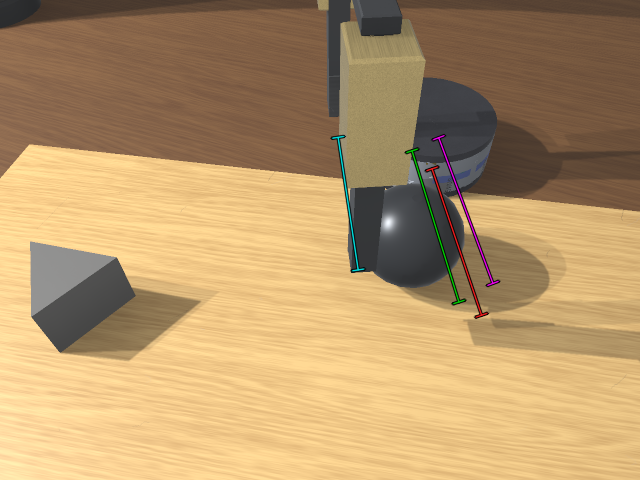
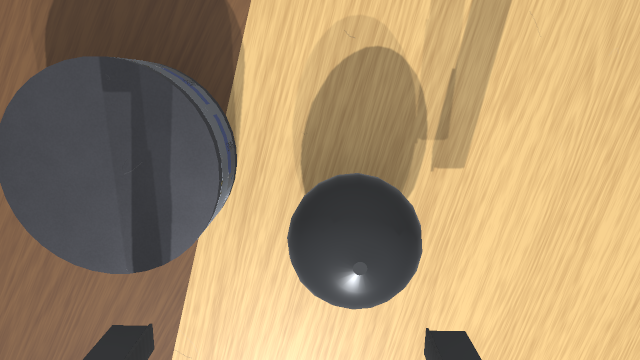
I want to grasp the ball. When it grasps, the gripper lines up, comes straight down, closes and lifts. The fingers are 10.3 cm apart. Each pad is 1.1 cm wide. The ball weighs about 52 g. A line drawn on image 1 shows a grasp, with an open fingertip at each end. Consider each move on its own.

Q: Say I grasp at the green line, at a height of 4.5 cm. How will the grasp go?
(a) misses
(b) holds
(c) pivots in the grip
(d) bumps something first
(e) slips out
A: e

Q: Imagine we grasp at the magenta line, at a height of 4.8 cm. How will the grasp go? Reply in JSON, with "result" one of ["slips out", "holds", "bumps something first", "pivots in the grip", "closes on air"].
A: {"result": "closes on air"}
